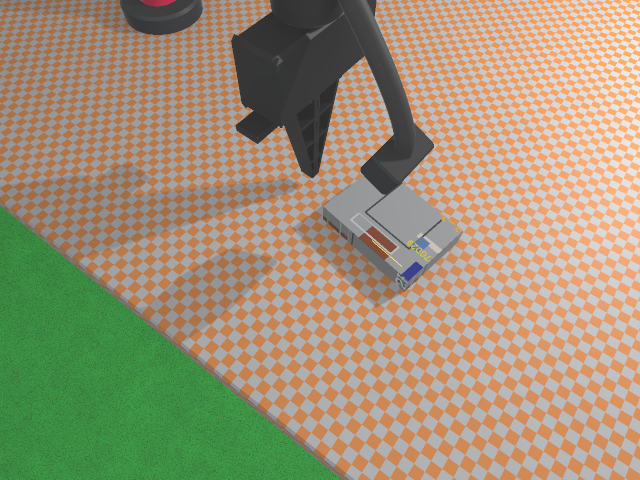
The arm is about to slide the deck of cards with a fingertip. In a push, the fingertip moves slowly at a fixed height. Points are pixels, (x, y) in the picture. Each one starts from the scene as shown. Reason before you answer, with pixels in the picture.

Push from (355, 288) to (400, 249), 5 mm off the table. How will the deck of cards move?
Center of mass: (390, 224)
Looking along the push, its line passes 21 mm right of the center of mass.
Pushing on the right turns it counterclockwise.
Answer: It slides, and turns counterclockwise by about 20° (seen from above).

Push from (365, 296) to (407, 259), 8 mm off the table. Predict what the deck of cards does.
Center of mass: (390, 224)
Looking along the push, its line passes 31 mm right of the center of mass.
Pushing on the right turns it counterclockwise.
Answer: It slides, and turns counterclockwise by about 20° (seen from above).

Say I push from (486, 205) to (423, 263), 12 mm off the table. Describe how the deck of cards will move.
Center of mass: (390, 224)
Looking along the push, its line passes 43 mm left of the center of mass.
Pushing on the left turns it clockwise.
Answer: It slides, and turns clockwise by about 40° (seen from above).

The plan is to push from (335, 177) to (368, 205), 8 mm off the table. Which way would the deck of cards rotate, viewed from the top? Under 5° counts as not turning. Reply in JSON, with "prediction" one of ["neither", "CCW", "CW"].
Center of mass: (390, 224)
Looking along the push, its line passes 1 mm left of the center of mass.
That leaves almost no lever to turn it.
Answer: {"prediction": "neither"}

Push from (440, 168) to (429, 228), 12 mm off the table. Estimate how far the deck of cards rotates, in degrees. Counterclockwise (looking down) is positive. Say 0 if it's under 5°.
Center of mass: (390, 224)
Looking along the push, its line passes 32 mm left of the center of mass.
Pushing on the left turns it clockwise.
Answer: -21

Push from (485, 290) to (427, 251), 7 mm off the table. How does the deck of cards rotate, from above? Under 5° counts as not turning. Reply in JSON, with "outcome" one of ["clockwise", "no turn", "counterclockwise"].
Center of mass: (390, 224)
The line of the push goes through the center of mass.
That leaves almost no lever to turn it.
Answer: {"outcome": "no turn"}
